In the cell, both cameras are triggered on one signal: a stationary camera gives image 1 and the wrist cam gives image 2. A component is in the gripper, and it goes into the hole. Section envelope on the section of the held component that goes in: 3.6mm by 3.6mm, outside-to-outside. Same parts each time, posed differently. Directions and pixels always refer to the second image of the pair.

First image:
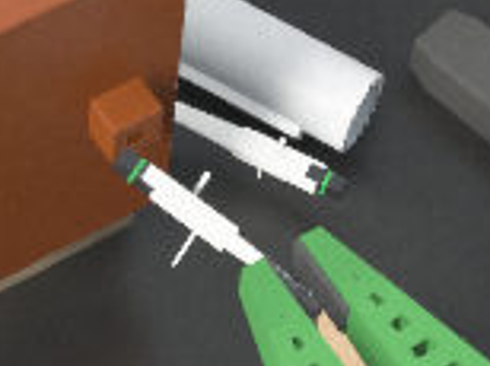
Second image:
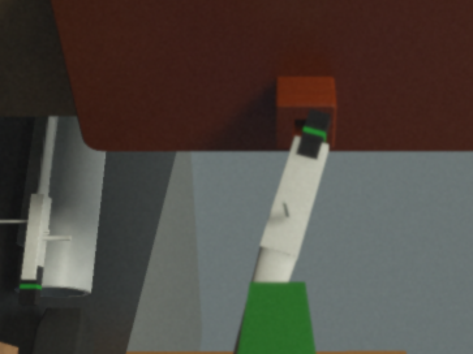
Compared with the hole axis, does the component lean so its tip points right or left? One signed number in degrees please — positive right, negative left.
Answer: +18.7
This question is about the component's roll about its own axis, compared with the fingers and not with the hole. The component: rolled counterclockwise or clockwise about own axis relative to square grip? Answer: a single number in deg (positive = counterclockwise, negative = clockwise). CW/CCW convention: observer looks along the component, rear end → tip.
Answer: -4.6
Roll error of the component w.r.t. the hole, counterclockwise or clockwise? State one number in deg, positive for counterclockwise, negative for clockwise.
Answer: 0.0
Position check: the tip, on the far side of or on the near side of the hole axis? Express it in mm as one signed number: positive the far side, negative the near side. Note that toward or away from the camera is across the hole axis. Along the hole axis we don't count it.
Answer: -5.7
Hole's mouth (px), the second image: (305, 128)
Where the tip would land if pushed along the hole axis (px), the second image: (319, 102)

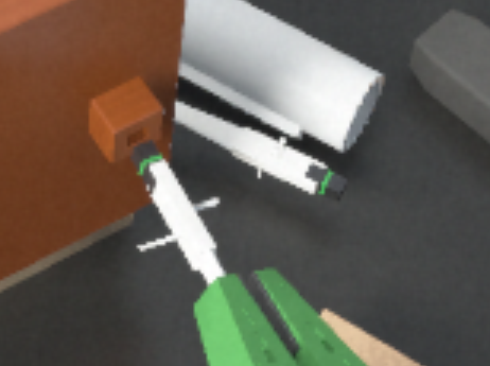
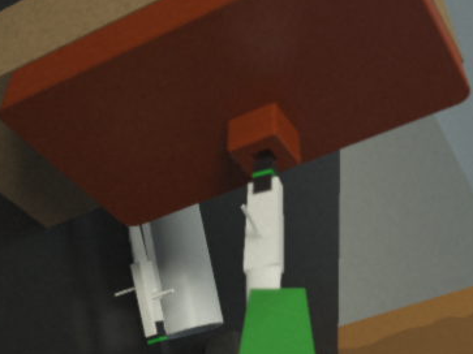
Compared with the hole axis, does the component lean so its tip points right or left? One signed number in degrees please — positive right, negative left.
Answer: +2.1
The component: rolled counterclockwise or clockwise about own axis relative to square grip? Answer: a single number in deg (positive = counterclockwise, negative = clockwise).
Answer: +19.2
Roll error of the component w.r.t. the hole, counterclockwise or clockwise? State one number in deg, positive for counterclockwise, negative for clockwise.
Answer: -9.3
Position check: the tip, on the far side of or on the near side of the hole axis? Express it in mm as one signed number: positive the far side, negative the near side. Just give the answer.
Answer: -1.4
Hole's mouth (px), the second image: (264, 158)
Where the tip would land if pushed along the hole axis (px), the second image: (265, 153)

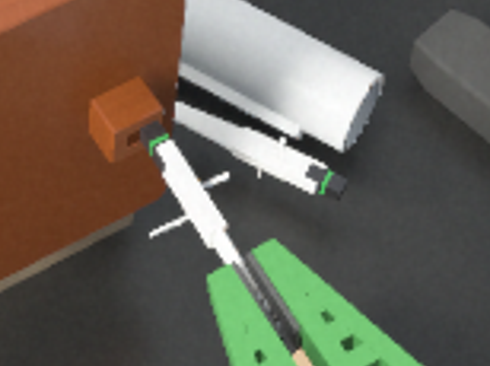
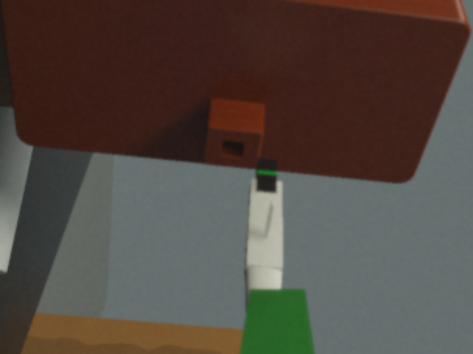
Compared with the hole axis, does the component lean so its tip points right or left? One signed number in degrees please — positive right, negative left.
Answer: -0.1
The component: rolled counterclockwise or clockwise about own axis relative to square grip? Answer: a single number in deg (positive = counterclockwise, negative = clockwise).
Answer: -8.2
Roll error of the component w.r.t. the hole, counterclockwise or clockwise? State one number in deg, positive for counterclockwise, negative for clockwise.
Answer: +0.3
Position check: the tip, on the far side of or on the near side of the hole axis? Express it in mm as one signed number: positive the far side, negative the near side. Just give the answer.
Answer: +0.6
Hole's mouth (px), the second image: (232, 149)
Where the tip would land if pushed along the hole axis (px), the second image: (266, 153)
